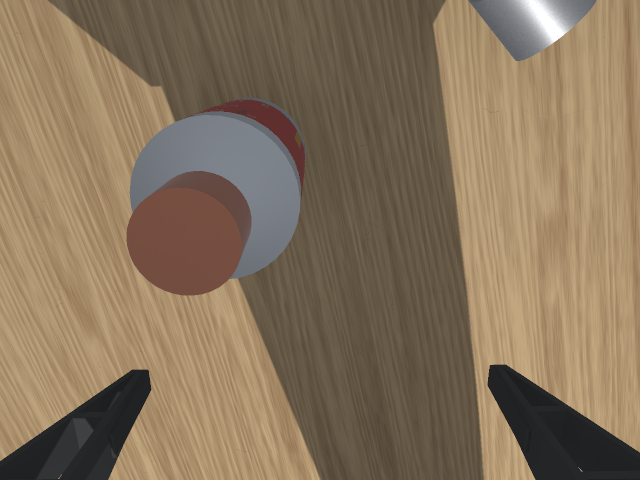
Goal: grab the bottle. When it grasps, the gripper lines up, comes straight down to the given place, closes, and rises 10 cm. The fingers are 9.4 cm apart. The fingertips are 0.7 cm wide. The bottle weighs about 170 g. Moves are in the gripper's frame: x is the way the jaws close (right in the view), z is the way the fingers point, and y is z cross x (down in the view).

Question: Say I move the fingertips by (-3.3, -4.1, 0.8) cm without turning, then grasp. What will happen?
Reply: It's held firmly, and lifts cleanly.

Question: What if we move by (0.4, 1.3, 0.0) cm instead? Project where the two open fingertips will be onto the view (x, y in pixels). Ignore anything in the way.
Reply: (169, 418) and (497, 413)

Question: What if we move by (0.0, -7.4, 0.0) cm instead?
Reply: (110, 104) and (521, 99)

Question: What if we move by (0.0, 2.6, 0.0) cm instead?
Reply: (161, 455) and (479, 451)

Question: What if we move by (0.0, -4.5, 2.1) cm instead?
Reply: (153, 202) and (480, 198)

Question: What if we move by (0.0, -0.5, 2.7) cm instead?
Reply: (174, 317) and (462, 313)

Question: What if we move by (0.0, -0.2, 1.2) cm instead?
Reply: (162, 350) and (475, 346)

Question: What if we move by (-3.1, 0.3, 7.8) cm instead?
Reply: (135, 277) and (355, 274)

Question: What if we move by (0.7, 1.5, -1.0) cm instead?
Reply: (170, 450) and (520, 445)
